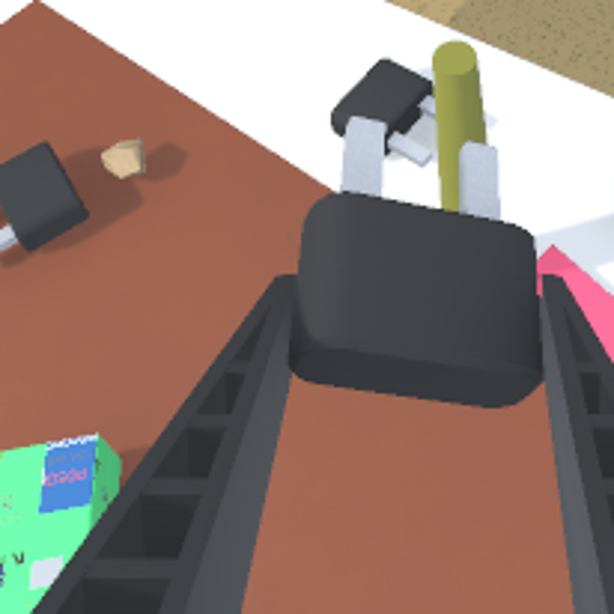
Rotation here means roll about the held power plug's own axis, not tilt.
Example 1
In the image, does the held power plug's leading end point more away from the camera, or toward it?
away
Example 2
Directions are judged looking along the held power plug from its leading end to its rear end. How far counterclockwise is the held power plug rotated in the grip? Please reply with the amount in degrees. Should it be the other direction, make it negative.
22
